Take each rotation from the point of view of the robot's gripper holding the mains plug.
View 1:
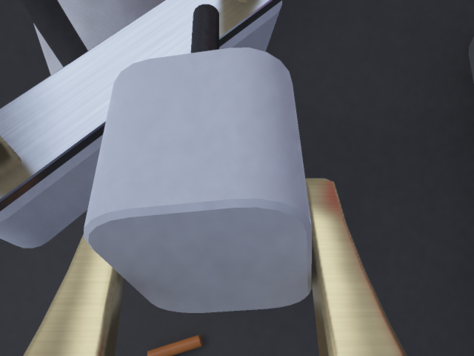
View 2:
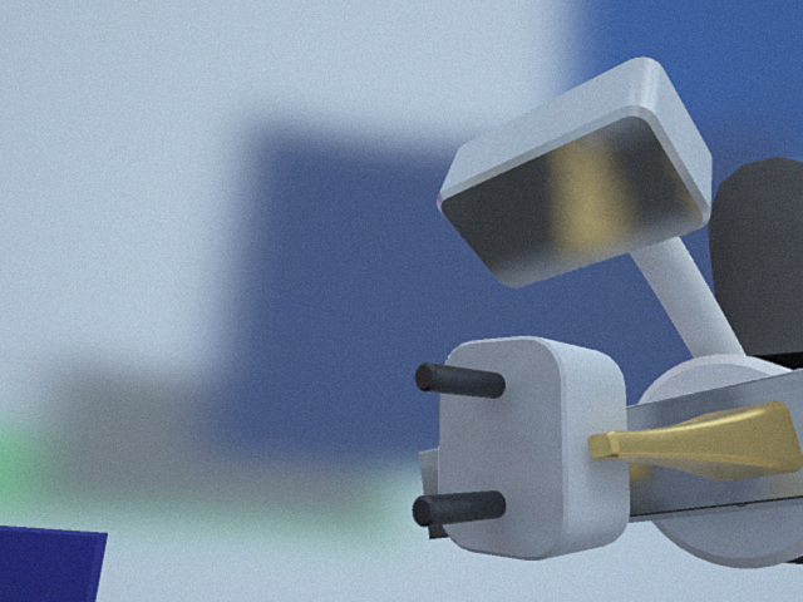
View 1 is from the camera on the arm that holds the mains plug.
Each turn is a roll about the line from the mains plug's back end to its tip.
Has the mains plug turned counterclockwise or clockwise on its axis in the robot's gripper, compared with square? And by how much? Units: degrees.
11 deg counterclockwise
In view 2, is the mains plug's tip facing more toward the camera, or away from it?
Toward
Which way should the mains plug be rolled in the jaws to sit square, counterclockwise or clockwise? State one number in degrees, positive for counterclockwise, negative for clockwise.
-11
